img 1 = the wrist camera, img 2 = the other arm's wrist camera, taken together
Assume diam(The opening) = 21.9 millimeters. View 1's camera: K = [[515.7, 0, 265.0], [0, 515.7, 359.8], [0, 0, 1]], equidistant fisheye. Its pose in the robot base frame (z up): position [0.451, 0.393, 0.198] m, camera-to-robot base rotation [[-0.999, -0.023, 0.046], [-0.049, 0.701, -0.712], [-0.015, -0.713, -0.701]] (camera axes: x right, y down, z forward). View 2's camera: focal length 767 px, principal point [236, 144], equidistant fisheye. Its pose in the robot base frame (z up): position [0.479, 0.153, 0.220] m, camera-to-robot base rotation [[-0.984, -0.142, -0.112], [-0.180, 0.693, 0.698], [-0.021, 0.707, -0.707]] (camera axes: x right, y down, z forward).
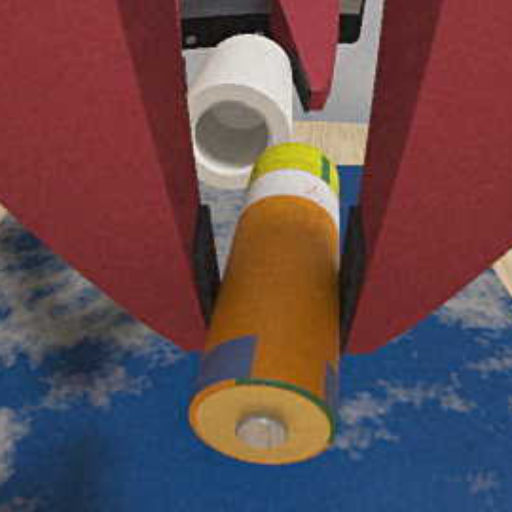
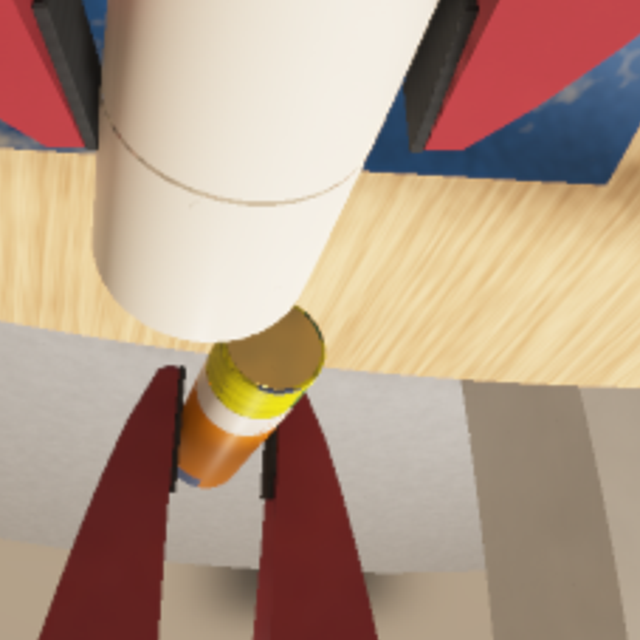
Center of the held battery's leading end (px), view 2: [274, 343]
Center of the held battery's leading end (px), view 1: [294, 180]

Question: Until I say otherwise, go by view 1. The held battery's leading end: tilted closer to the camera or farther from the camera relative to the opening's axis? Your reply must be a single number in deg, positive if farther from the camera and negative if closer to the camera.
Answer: -1
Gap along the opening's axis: 0.0287 m
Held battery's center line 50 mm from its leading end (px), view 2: [218, 428]

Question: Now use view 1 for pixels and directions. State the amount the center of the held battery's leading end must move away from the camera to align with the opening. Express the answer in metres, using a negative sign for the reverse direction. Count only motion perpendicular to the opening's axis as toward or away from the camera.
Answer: 0.0040

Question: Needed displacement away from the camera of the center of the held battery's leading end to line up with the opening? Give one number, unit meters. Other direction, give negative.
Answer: 0.0040
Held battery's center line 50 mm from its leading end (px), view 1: [275, 327]
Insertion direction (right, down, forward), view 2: [0.18, -0.65, -0.74]

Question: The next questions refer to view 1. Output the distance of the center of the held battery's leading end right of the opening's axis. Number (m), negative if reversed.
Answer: 0.0179
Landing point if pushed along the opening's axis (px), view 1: [294, 134]
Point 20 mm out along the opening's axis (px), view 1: [222, 169]
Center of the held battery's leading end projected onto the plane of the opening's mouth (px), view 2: [313, 265]
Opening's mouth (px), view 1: [230, 138]
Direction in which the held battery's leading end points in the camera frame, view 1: [0.10, -0.74, 0.66]

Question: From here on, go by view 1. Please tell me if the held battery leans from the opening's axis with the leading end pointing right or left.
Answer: Right

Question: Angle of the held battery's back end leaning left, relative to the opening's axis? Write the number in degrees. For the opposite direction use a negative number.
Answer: 3
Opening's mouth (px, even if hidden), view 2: [202, 243]
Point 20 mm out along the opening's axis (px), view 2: [186, 304]
